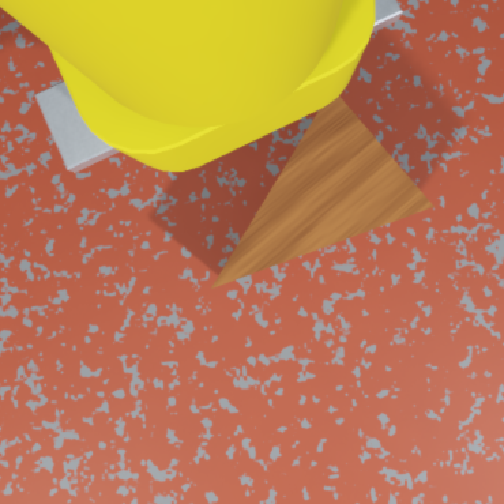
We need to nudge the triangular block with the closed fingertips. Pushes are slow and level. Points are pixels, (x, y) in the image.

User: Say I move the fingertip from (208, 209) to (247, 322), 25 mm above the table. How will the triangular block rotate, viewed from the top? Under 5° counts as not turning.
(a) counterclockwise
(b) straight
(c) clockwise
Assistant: a
